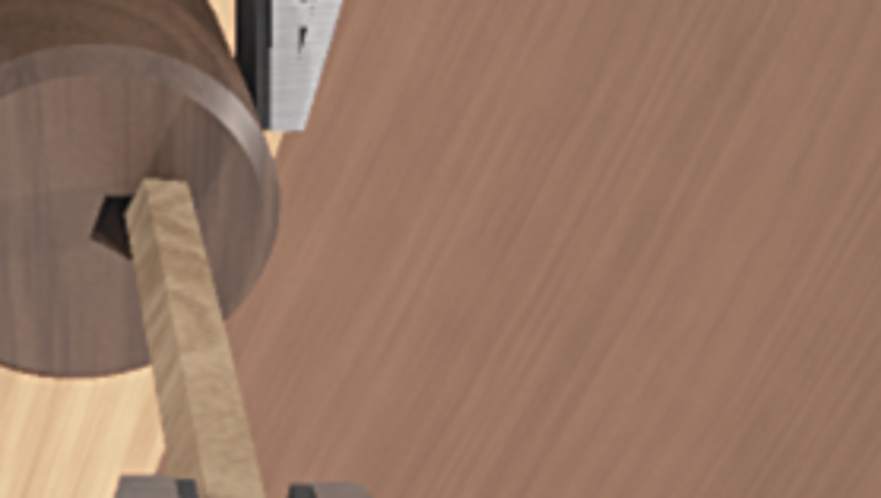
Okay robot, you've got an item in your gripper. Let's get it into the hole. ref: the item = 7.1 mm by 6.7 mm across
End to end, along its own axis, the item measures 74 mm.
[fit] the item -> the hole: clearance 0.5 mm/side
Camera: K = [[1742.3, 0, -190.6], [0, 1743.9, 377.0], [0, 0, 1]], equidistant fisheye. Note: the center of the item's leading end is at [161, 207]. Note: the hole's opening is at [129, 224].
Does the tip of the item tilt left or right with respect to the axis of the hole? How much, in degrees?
Right, 1°
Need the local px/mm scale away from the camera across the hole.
8.3
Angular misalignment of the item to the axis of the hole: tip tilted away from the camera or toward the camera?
Away
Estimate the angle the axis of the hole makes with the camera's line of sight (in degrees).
33°
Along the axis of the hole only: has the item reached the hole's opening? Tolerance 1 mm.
Yes
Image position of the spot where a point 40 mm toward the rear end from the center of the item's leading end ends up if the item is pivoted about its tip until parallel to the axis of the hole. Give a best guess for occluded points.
[226, 463]
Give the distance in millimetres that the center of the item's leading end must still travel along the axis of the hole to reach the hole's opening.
0.5 mm
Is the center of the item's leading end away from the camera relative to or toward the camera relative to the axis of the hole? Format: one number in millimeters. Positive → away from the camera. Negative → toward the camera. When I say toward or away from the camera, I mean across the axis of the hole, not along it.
-1.4
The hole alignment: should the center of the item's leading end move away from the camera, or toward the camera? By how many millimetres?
Away, 1.4 mm
